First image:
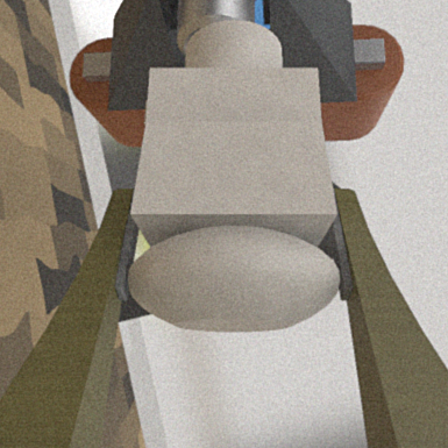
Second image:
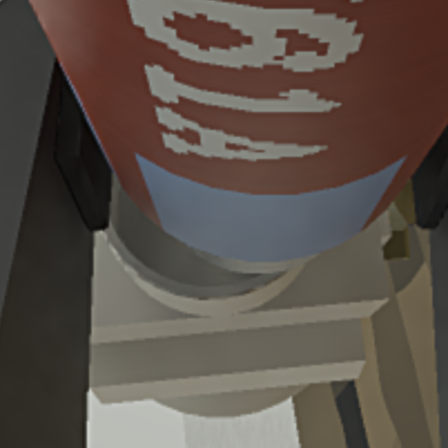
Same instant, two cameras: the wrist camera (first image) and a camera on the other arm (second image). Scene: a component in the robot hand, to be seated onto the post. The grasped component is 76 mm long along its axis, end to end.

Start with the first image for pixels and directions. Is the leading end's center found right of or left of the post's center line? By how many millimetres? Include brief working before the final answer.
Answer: Leading end at (233, 53), post at (216, 48)
Gap along the axis ≈ 2.2 mm
Pushed straight on, it lands at (233, 46)
Its miss has a component of 17.6 px right
Scale that way ≈ 3.48 px/mm
Offset = 17.6 / 3.48 = 5.1 mm
Answer: 5.1 mm right
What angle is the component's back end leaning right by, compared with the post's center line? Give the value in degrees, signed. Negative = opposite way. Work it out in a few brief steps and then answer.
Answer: Leading end at (233, 53)
50 mm back along its center line: (233, 218)
If it were straight, that would be at (233, 218)
The difference has a component of 0.0 px right
At about 4.02 px/mm, that's 0.0 / 4.02 = 0.0 mm
Its back end leans asin(0.0 / 50) = 0° that way
Answer: 0
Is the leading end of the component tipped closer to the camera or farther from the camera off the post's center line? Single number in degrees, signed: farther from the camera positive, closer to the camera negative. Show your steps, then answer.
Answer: If it were straight, the component would be seen about 52° from end-on
It's seen about 52° from end-on
Its back end leans 52 - 52 = 0°
Answer: 0
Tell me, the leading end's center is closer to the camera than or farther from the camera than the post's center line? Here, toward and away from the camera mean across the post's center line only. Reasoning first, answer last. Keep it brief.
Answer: The first image: leading end at (233, 53), post at (216, 48)
The second image: leading end at (211, 176), post at (257, 173)
Let g be the gap along the axis, d the offset away from the first image's camera, and s the offset to the right in the first image
s ≈ 5.0 mm
In the first image it looks 1.2 mm out along the axis: 0.78 g + 0.63 d - 0.01 s = 1.2
In the second image it looks 0.7 mm out along the axis: 0.27 g + 0.95 d + 0.18 s = 0.7
Solving: g = 2.3 mm, d = -0.9 mm
Answer: closer
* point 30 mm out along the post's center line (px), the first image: (214, 140)
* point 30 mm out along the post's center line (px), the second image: (253, 230)
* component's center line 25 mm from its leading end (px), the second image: (216, 224)
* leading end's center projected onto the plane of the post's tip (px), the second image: (210, 171)
